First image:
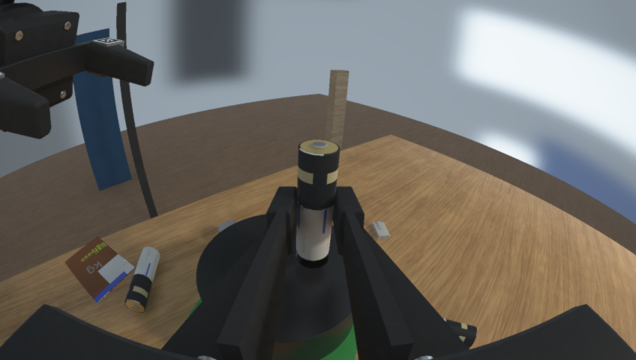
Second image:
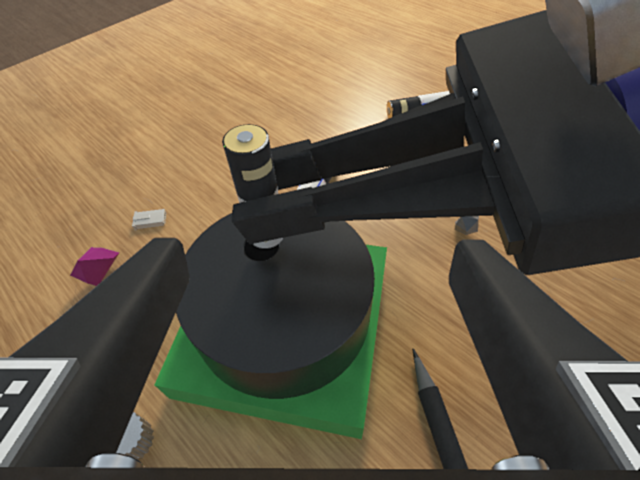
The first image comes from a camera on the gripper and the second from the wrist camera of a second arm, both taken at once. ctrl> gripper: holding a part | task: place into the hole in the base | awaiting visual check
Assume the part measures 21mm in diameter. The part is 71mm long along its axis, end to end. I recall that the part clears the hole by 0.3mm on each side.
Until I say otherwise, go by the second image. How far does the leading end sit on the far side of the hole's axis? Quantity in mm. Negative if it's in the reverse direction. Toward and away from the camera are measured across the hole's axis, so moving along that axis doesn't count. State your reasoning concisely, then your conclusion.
The second image: leading end at (266, 233), hole at (261, 245)
The first image: leading end at (312, 249), hole at (312, 256)
Let g be the gap along the axis, d the offset away from the second image's camera, and s the offset to the right in the second image
s ≈ 4.9 mm
In the second image it looks 6.0 mm out along the axis: 0.61 g + 0.79 d - 0.01 s = 6.0
In the first image it looks -0.2 mm across the axis (right is positive): 0.96 d + 0.26 s = -0.2
Solving: g = 11.9 mm, d = -1.5 mm
Final answer: -1.5
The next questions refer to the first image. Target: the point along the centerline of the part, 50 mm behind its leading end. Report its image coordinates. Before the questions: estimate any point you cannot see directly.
(317, 181)
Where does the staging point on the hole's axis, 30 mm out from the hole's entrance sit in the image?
(314, 222)
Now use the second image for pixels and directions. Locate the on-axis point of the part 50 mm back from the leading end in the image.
(252, 171)
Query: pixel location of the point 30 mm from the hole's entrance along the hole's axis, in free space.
(253, 213)
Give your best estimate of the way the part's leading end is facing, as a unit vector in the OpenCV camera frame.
[0.04, 0.60, 0.80]
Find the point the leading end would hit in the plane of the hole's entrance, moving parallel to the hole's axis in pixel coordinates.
(269, 246)
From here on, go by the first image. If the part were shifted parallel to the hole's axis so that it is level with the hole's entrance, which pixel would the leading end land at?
(311, 261)
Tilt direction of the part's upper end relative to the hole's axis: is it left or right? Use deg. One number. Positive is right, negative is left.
0
